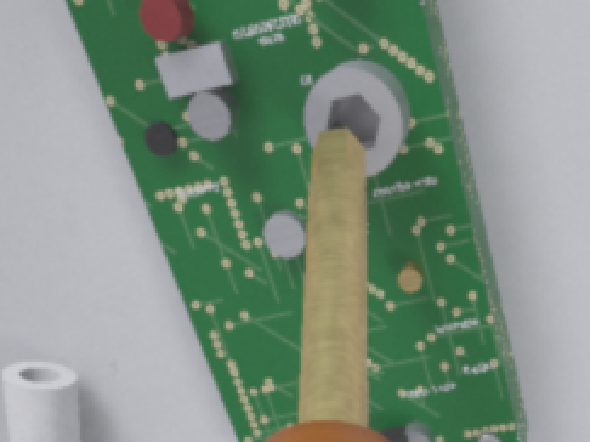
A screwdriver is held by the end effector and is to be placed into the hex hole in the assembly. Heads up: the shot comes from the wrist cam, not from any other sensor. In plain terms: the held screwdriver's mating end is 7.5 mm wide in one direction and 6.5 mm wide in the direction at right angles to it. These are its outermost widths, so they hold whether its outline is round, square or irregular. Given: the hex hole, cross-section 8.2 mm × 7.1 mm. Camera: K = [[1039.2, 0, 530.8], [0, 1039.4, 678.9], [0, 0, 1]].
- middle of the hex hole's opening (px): (353, 124)
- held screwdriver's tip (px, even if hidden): (338, 150)
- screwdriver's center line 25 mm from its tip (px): (336, 259)
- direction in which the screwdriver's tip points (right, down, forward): [-0.09, -0.83, 0.55]
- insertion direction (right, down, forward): [0.02, -0.59, 0.81]
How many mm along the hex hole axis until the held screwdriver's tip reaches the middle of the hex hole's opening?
Unclear from nearly end-on: roughly 0 to 15 mm. A look from the side would settle it.
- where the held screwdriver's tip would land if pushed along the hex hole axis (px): (346, 142)
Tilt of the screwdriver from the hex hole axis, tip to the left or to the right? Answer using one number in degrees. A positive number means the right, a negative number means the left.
-6
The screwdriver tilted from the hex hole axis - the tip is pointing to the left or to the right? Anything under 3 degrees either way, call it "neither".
left
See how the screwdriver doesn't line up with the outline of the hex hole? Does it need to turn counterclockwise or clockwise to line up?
counterclockwise
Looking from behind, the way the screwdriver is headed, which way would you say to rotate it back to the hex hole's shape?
Counterclockwise.
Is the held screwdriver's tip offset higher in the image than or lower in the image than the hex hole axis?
lower
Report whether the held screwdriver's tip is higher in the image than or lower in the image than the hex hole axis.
lower
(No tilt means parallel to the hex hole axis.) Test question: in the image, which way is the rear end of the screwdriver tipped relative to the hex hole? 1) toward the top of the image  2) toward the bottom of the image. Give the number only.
2
